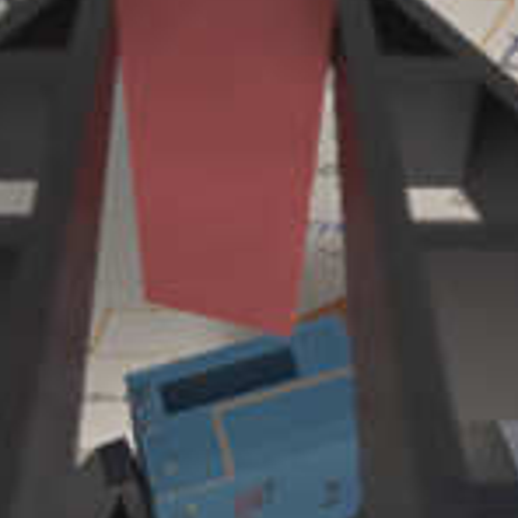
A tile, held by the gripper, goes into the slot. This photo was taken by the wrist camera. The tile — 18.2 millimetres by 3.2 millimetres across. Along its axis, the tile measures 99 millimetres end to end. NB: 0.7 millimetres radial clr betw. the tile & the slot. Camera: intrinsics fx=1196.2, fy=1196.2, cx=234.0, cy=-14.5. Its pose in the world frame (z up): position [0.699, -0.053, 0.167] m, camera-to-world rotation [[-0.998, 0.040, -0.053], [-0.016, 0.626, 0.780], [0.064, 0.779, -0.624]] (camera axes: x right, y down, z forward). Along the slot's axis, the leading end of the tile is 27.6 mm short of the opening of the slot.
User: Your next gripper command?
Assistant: Turn the tile 31° counterclockwise, as seen from its tail end. Shift the tile 1.4 mm right and 1.7 mm farther from the camera. Then slide it straight in.
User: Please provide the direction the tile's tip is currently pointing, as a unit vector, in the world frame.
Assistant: [0.00, 1.00, 0.01]
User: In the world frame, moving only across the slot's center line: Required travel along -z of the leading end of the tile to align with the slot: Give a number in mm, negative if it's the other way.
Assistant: +1.6
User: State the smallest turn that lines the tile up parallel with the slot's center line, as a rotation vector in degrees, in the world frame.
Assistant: [0, 0, 0]
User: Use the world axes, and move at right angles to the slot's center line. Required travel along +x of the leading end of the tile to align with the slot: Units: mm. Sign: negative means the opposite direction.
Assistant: -1.6
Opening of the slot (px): (229, 380)
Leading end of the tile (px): (220, 308)
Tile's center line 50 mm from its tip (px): (224, 69)
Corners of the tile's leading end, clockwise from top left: (151, 278), (296, 313), (290, 338), (144, 302)
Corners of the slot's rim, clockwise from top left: (157, 384), (290, 346), (301, 376), (165, 416)
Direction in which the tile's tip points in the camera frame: [-0.02, 0.63, 0.77]
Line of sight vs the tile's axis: 24°
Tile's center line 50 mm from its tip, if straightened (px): (224, 69)
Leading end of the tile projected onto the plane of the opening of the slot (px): (218, 392)
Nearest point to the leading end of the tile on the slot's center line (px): (232, 295)
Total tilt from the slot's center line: 0°
